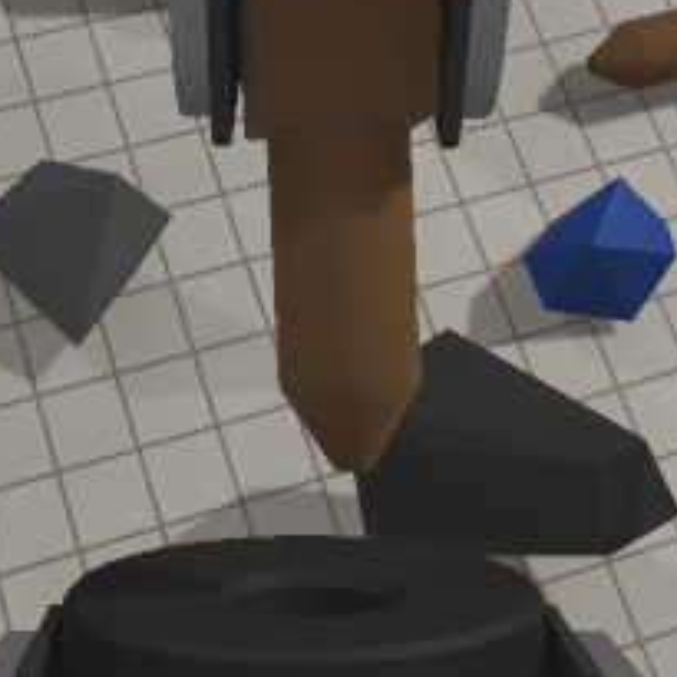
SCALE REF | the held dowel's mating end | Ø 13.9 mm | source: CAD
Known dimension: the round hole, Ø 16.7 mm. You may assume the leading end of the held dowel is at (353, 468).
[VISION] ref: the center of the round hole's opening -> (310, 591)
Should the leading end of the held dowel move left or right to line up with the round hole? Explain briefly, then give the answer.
Leading end at (353, 468), round hole at (310, 591)
Gap along the axis ≈ 13.0 mm
Pushed straight in, it lands at (353, 599)
Its miss has a component of 43.3 px right
Scale that way ≈ 9.98 px/mm
Offset = 43.3 / 9.98 = 4.3 mm
So: Left
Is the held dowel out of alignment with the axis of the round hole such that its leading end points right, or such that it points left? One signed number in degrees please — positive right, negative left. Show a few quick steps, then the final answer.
Leading end at (353, 468)
30 mm back along its center line: (339, 160)
If it were straight, that would be at (352, 160)
The difference has a component of 13.3 px left
At about 10.39 px/mm, that's 13.3 / 10.39 = 1.3 mm
Its tail end leans asin(1.3 / 30) = 2° that way, so its leading end points right
So: +2
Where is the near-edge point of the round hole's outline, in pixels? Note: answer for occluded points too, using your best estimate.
(308, 613)
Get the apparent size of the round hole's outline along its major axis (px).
164 px
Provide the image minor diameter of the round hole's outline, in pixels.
41 px
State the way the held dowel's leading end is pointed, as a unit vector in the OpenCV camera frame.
[0.05, 1.00, 0.08]
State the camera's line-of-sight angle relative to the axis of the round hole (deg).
76°
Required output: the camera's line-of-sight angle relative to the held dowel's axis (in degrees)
81°
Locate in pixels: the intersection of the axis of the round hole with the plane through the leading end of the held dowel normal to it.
(309, 464)
